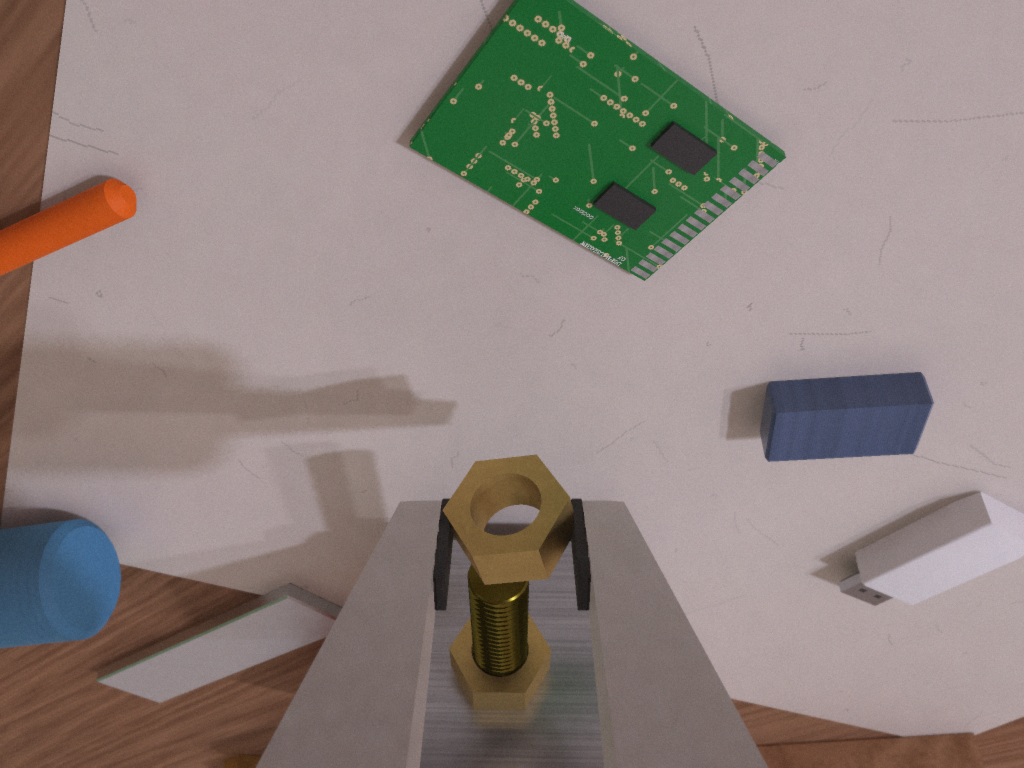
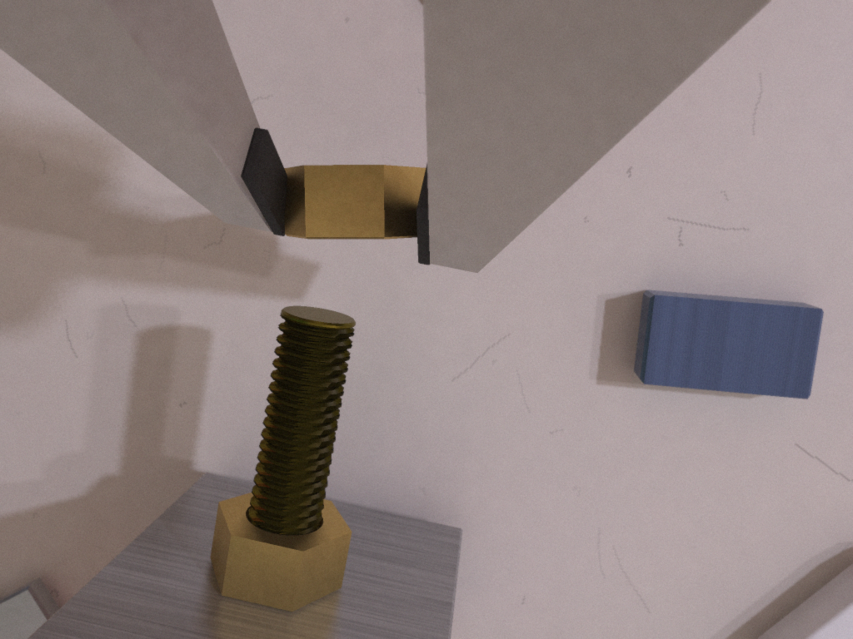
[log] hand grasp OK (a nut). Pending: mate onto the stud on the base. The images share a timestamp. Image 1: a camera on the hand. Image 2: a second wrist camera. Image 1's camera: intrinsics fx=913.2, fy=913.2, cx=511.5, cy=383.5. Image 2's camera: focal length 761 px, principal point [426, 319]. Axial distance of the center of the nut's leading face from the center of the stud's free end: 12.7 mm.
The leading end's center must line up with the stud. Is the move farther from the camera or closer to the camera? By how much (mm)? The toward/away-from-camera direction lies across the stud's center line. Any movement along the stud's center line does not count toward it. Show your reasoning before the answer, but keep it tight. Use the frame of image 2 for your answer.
Image 2: leading end at [356, 236], stud at [319, 314]
Image 1: leading end at [516, 534], stud at [498, 574]
Let g be the gap along the axis, d the offset away from image 2's camera, and s the offset to the right in image 2
s ≈ 3.6 mm
In image 2 it looks 12.6 mm out along the axis: 0.98 g + 0.19 d = 12.6
In image 1 it looks 7.0 mm out along the axis: 0.47 g + 0.87 d + 0.13 s = 7.0
Solving: g = 12.7 mm, d = 0.6 mm
=> closer, 0.6 mm
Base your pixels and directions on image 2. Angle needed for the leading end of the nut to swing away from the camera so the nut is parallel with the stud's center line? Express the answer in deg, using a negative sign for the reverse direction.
2
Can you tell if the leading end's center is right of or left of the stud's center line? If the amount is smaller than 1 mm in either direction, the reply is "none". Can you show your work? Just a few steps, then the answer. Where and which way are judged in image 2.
Leading end at [356, 236], stud at [319, 314]
Gap along the axis ≈ 12.7 mm
Pushed straight on, it lands at [342, 317]
Its miss has a component of 23.4 px right
Scale that way ≈ 6.54 px/mm
Offset = 23.4 / 6.54 = 3.6 mm
=> right
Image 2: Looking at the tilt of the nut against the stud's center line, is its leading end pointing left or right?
right
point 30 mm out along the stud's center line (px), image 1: [496, 487]
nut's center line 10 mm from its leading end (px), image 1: [505, 504]
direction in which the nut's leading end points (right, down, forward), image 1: [0.19, 0.64, 0.75]
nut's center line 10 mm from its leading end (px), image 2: [355, 169]
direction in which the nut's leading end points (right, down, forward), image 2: [0.00, 0.99, 0.15]
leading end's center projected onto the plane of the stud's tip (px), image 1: [516, 568]
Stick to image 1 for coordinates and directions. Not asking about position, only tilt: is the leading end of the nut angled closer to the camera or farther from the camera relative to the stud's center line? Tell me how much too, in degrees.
closer, 1°
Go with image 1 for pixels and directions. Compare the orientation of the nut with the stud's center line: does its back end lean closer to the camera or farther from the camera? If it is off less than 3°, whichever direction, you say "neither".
neither
